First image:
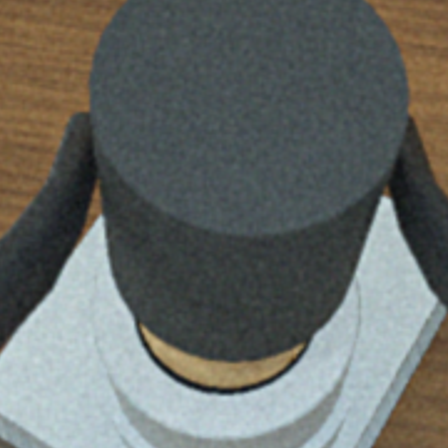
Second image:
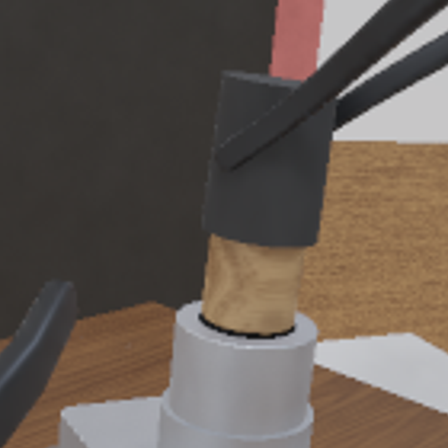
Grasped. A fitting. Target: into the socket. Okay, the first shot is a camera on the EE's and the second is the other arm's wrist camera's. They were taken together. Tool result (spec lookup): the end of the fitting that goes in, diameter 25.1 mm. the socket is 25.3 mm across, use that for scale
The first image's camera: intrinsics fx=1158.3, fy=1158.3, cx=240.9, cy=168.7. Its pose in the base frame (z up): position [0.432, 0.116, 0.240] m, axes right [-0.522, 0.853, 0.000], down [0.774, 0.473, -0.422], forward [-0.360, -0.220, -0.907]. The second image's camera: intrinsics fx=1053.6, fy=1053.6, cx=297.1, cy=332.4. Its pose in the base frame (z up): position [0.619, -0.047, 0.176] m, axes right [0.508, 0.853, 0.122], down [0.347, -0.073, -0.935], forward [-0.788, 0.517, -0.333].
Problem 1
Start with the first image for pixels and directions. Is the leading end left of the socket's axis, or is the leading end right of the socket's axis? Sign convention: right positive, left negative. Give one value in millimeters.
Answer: 0.0
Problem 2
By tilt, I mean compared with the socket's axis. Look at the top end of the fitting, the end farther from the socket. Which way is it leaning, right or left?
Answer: Right
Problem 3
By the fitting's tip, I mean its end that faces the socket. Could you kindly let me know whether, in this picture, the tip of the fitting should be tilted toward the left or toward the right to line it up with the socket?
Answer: The tip should be tilted toward the right.
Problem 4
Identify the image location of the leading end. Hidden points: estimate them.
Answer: (226, 301)
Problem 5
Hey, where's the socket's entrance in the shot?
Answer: (226, 302)
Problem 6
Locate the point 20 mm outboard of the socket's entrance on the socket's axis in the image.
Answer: (224, 252)
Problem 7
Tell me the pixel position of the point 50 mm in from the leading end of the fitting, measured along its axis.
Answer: (243, 146)
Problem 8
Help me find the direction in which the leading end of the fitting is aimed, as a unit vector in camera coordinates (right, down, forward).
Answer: [-0.05, 0.42, 0.91]
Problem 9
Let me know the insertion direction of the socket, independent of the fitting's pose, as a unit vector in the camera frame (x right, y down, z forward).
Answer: [0.00, 0.42, 0.91]
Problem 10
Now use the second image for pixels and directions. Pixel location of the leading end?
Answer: (247, 319)
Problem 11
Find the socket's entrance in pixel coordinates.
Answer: (247, 321)
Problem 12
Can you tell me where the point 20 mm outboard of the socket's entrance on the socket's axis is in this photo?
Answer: (255, 249)
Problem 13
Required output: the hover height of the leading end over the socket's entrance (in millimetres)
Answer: 0.7 mm
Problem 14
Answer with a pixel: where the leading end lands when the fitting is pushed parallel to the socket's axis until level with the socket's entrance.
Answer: (247, 321)
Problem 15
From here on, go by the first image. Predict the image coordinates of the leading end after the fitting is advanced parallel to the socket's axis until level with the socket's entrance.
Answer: (226, 302)
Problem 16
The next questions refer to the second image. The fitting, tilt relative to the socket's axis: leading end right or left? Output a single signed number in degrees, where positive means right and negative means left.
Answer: -1
